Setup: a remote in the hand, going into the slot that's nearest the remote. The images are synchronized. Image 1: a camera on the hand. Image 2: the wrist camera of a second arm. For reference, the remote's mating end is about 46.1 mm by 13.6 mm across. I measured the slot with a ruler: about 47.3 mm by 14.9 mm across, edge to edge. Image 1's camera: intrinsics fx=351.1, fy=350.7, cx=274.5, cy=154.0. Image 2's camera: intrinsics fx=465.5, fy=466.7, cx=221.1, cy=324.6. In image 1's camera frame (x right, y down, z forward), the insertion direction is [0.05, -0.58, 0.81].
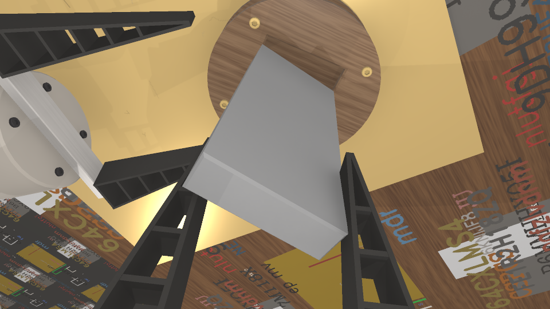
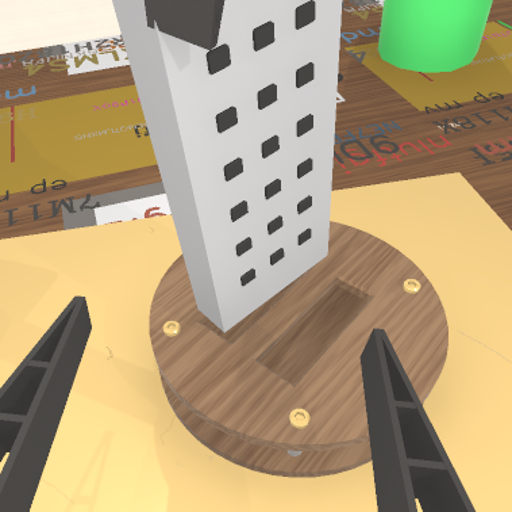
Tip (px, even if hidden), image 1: x=292, y=77

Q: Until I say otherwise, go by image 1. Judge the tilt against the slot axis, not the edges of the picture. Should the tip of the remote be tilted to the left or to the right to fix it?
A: The tip should be tilted to the left.
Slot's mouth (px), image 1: x=301, y=65

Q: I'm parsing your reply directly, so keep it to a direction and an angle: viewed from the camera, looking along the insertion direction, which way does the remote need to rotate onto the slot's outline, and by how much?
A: counterclockwise 9°

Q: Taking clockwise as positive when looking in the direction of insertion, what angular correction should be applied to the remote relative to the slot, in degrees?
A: -9°
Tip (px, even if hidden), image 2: x=264, y=283
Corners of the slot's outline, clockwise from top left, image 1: x=267, y=36, x=345, y=69, x=332, y=91, x=257, y=60

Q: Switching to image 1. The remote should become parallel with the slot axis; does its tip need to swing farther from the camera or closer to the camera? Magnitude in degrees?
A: 4° closer

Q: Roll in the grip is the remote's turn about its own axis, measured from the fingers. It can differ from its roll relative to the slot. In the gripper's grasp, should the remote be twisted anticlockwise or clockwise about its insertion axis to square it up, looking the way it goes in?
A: Anticlockwise

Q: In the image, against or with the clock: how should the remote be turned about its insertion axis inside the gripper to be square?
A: against the clock
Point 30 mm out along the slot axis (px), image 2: x=259, y=223
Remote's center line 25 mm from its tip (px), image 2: x=258, y=225
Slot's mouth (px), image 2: x=258, y=290
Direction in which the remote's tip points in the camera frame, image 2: [0.14, 0.61, 0.78]
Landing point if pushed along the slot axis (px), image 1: x=292, y=70
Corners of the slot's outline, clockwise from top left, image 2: x=198, y=319, x=281, y=247, x=313, y=263, x=231, y=341
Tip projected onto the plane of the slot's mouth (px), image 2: x=263, y=303
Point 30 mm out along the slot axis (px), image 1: x=302, y=88
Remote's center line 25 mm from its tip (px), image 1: x=288, y=94

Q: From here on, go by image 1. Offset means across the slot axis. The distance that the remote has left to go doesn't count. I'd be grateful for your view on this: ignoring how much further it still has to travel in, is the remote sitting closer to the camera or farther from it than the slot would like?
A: farther

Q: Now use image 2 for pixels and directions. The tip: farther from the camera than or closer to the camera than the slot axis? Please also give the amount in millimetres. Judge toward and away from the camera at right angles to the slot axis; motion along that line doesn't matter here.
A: 6 mm closer
